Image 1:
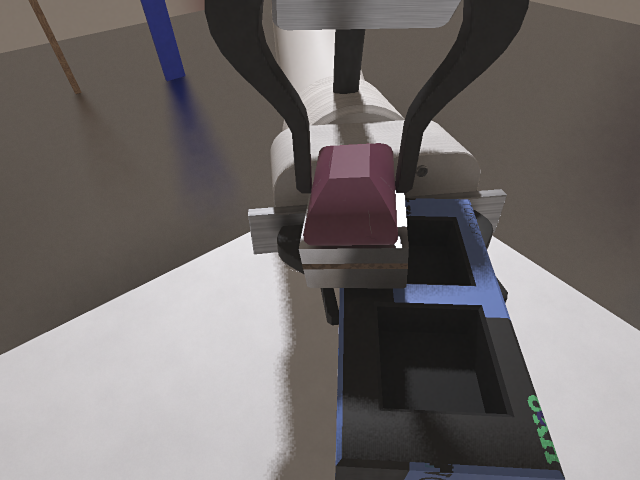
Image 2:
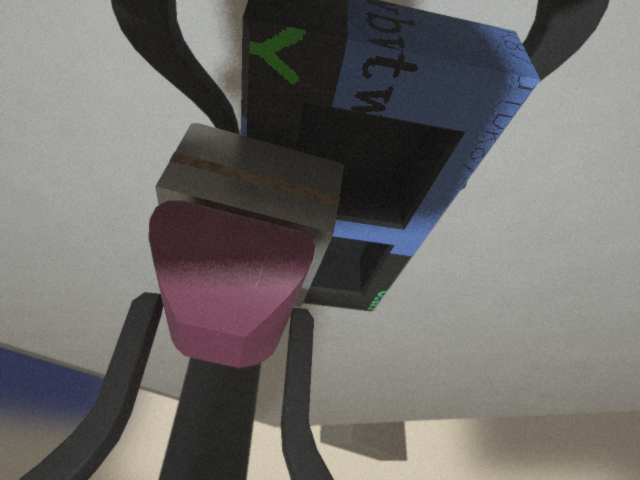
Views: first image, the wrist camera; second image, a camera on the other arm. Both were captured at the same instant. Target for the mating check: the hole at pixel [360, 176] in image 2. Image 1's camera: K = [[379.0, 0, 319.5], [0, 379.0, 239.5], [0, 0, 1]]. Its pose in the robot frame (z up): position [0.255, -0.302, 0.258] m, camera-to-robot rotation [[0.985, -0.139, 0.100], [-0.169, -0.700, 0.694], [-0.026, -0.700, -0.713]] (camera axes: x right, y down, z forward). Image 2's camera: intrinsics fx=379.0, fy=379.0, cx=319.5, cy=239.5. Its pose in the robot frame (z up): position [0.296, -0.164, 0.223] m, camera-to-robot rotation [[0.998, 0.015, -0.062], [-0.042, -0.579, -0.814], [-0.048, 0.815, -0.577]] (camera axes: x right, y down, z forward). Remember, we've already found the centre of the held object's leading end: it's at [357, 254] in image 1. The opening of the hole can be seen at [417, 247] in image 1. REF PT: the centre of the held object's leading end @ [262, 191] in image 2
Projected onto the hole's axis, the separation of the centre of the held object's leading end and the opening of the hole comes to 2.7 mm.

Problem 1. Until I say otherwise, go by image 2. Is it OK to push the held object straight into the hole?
No. Swing the held object's back end 6 degrees right, pivoting on its leading end. Turn it 3 degrees counterclockwise, as seen from its back end. Move the held object 21 mm right and 4 mm towards the camera. Then guide it straight in.
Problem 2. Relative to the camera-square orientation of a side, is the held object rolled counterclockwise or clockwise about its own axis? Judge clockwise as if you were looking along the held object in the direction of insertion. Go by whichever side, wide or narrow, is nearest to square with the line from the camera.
counterclockwise
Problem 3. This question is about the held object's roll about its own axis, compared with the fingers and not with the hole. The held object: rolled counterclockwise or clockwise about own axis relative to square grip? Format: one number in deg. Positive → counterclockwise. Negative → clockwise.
-5
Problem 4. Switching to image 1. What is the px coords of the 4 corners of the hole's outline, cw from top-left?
[372, 216], [454, 218], [472, 283], [375, 280]
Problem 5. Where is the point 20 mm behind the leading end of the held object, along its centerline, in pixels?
[354, 205]
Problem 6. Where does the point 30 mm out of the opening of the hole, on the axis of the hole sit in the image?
[435, 172]
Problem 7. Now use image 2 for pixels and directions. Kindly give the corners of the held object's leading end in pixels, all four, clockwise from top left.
[197, 122], [340, 162], [310, 242], [200, 214]
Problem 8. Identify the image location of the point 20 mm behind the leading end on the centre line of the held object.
[237, 269]
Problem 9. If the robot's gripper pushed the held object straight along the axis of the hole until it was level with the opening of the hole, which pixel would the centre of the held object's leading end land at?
[264, 182]
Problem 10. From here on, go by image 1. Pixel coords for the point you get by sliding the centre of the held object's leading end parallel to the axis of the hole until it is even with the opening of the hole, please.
[357, 260]
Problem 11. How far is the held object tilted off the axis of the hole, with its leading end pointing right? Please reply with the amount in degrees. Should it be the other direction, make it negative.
6
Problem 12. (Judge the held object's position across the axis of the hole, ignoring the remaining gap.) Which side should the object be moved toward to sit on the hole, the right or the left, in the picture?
right
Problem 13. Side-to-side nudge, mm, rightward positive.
19 mm
